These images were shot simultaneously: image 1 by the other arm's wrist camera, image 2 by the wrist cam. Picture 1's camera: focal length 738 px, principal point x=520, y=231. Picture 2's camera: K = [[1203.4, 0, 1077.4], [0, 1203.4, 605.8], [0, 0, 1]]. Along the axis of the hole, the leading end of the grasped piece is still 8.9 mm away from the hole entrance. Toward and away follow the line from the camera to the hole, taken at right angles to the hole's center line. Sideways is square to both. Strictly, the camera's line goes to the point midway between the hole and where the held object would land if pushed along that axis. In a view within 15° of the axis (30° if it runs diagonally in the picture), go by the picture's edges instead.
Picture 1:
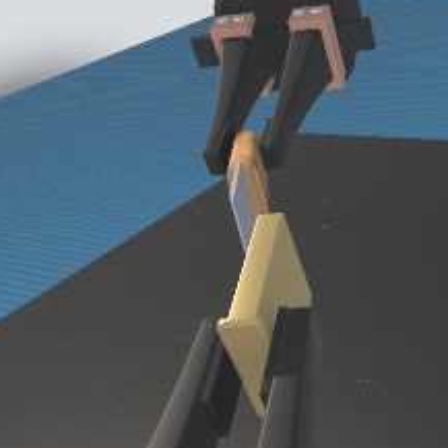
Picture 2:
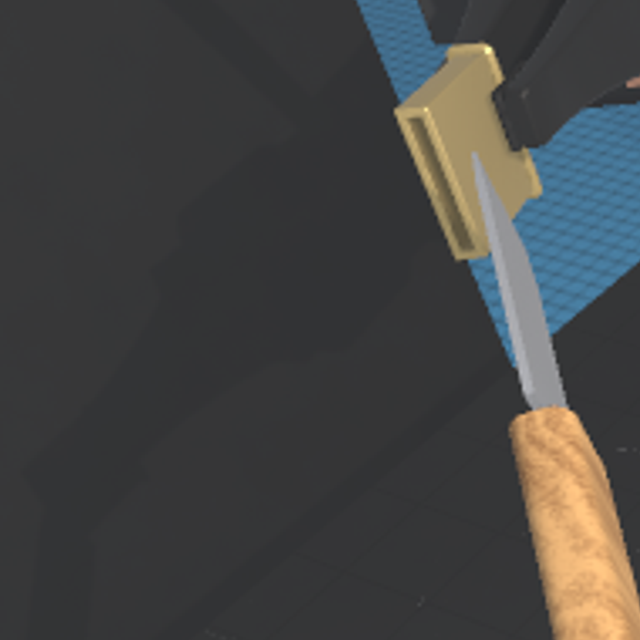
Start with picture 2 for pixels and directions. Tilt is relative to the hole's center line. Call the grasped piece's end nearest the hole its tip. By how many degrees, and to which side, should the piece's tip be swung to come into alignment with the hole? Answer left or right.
17 degrees, right
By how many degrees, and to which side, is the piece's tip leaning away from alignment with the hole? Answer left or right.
17 degrees, left
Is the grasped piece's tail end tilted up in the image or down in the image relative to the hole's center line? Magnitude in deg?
down, 20°
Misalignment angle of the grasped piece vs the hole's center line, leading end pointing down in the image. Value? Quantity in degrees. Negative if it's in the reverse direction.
-20
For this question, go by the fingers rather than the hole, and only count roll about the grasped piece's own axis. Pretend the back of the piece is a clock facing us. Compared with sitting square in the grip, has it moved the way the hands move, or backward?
It has moved the way the hands move, 3°.
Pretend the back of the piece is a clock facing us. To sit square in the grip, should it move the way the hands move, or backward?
It should move backward, 3°.
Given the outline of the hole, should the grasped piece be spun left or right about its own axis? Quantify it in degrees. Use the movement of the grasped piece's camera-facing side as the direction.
0°
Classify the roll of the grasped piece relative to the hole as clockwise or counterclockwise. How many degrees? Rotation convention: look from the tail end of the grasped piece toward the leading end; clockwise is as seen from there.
0°
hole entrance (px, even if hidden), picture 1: x=286, y=256
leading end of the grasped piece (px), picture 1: x=243, y=241
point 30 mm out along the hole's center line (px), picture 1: x=303, y=182
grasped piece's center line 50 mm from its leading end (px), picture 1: x=247, y=198
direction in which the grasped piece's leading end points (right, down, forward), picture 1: [0.32, 0.25, -0.91]
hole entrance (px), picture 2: x=441, y=187
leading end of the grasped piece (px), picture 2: x=500, y=204
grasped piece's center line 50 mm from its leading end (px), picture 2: x=552, y=424
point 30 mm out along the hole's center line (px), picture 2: x=381, y=256
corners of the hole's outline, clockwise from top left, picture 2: x=406, y=119, x=420, y=118, x=474, y=250, x=460, y=252
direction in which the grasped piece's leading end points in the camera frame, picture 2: [-0.37, -0.81, 0.45]
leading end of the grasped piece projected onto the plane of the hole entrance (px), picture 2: x=514, y=185
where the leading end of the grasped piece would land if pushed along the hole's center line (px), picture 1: x=236, y=265
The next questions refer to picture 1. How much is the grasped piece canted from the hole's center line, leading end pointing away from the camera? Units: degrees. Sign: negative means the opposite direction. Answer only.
-26
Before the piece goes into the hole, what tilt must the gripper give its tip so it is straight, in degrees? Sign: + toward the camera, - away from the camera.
-26°
